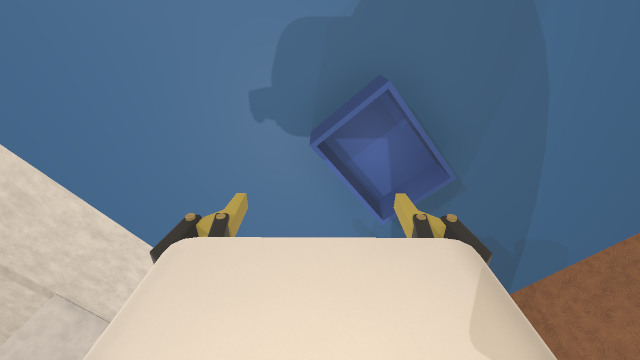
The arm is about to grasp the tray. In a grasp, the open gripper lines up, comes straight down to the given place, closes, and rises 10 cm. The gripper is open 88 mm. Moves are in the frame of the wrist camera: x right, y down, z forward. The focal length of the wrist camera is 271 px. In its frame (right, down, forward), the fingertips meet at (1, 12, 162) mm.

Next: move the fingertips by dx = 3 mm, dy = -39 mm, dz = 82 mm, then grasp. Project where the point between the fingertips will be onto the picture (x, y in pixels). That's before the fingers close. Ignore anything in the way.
(324, 150)

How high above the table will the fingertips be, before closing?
12 mm

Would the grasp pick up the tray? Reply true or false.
true
